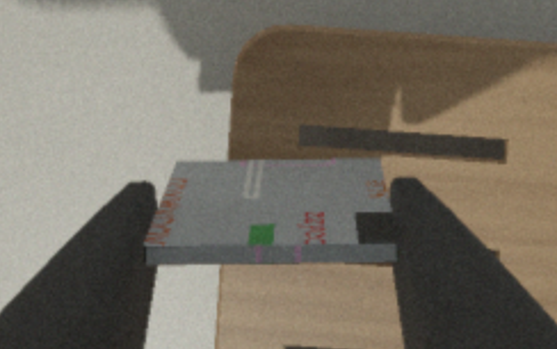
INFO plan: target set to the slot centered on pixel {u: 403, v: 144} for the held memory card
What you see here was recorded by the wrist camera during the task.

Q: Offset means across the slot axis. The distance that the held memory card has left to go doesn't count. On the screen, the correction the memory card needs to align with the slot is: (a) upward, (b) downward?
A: (a) upward
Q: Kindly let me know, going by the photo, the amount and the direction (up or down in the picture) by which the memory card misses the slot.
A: Down, 2.4 mm
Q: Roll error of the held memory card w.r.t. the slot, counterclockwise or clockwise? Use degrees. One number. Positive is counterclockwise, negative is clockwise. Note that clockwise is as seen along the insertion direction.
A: 5
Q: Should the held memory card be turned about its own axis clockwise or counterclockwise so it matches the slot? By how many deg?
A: 5 deg clockwise
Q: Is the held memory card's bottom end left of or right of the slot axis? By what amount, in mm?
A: 14.9 mm left
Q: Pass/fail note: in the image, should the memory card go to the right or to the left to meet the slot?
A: To the right
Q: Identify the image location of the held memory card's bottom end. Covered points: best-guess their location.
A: (278, 168)
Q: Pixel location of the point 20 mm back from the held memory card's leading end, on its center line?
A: (273, 217)
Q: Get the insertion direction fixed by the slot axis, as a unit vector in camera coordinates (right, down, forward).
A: [0.02, -0.04, 1.00]
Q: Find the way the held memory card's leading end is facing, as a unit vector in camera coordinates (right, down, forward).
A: [0.05, -0.03, 1.00]
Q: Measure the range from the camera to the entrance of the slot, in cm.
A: 16.4 cm
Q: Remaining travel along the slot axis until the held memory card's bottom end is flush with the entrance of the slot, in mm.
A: Can't tell exactly from nearly end-on: about 0 to 10 mm. A side view would help.
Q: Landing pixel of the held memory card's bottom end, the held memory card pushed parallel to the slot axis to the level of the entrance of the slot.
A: (277, 163)
